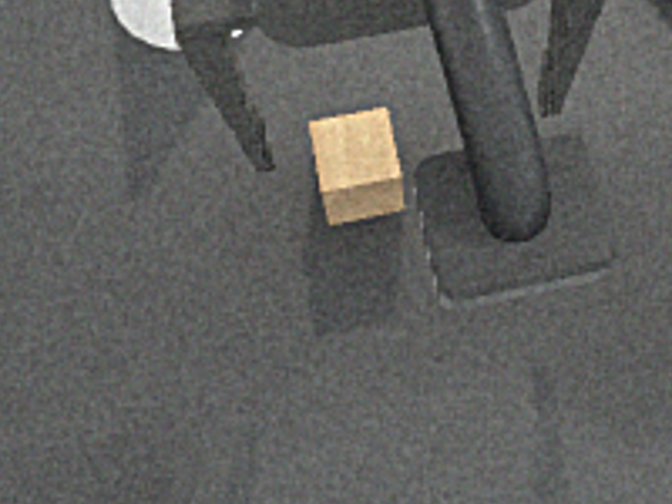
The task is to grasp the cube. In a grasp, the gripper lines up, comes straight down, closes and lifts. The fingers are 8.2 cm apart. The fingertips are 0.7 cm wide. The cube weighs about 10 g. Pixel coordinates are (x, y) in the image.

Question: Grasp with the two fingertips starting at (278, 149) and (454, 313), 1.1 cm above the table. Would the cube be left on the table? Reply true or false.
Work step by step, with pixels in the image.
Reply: Way in: clear.
The fingers overlap it by 1.5 cm from their tips.
They meet a corner or a slope.
That's too steep for friction to hold.
Answer: true
